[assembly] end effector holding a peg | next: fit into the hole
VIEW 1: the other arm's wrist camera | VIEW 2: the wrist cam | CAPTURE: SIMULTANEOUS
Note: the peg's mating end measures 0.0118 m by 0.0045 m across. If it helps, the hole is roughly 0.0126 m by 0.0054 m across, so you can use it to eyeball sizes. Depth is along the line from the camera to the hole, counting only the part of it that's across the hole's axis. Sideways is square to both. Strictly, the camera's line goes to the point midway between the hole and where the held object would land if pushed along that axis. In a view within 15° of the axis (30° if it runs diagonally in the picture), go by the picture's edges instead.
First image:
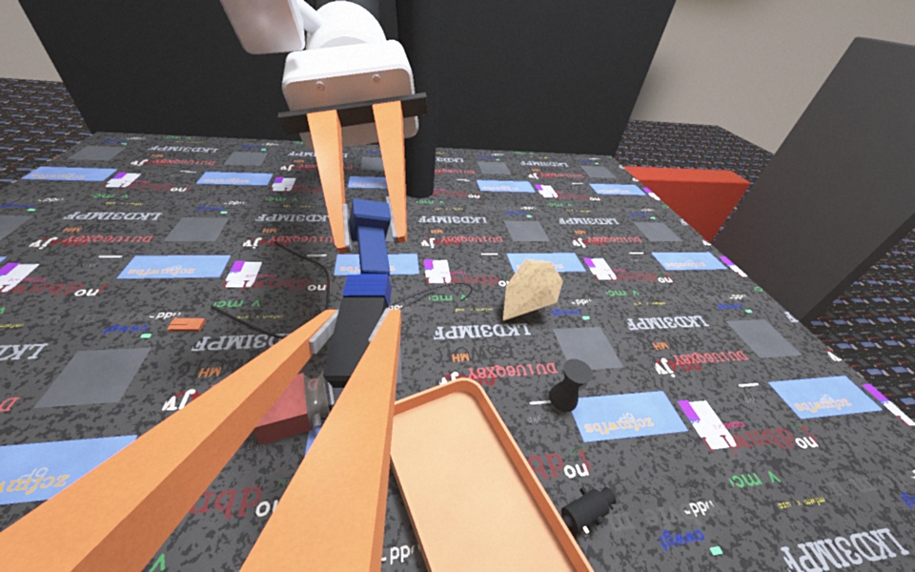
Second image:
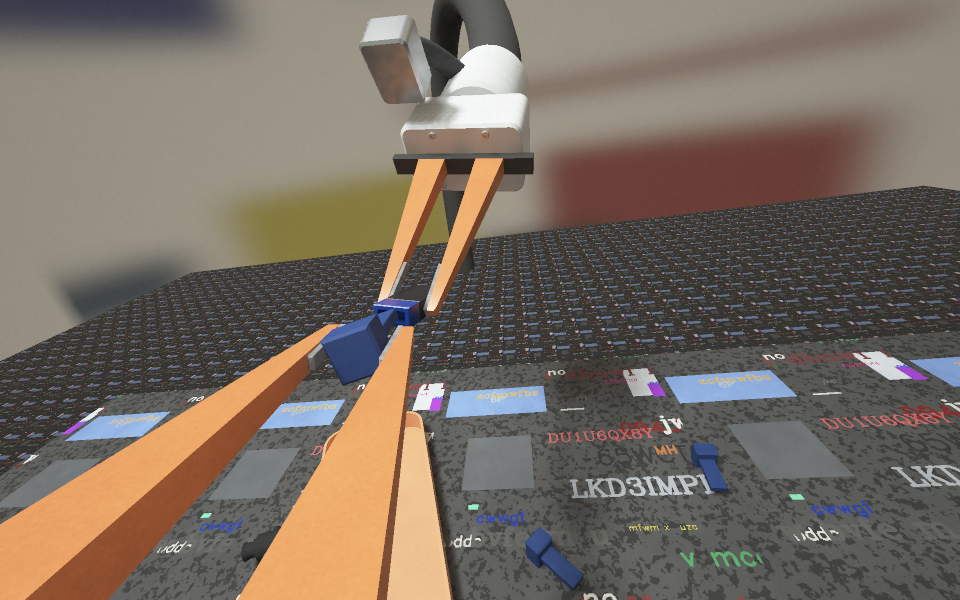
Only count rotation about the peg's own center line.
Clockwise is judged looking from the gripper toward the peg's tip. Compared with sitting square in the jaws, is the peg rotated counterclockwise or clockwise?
Counterclockwise
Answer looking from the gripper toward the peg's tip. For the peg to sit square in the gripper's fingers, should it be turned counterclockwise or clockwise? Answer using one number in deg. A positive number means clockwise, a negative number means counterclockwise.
22
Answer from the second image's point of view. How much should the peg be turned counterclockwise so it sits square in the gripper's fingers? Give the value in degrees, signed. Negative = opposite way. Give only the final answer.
-22
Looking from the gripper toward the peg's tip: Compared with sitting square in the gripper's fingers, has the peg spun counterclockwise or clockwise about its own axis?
Counterclockwise
